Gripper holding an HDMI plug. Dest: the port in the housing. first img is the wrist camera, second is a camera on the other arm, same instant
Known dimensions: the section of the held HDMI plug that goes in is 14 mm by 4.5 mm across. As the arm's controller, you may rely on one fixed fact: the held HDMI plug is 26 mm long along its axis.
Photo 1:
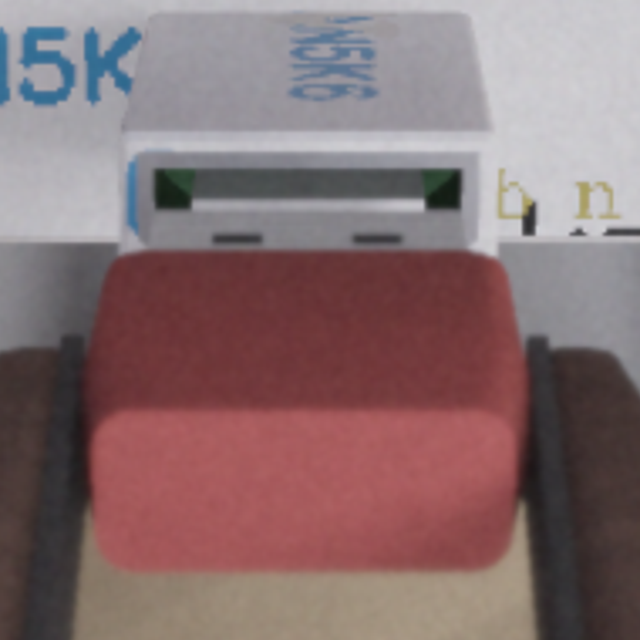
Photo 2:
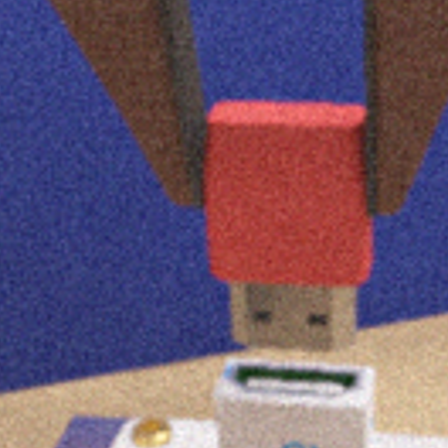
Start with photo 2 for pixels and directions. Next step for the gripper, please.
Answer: It's lined up and straight, so slide it straight in.
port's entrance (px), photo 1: x=308, y=219
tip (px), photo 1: x=307, y=255
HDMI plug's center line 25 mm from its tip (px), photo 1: x=304, y=476
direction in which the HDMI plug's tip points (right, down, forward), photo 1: [0.00, -0.27, 0.96]
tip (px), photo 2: x=293, y=341
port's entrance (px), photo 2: x=294, y=380
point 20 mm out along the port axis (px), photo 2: x=289, y=221
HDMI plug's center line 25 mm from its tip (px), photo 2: x=286, y=127
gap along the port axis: 5.2 mm
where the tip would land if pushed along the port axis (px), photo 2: x=294, y=380
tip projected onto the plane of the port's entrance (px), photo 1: x=308, y=219

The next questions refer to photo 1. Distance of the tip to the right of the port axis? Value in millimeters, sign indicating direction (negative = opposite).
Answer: 0.0
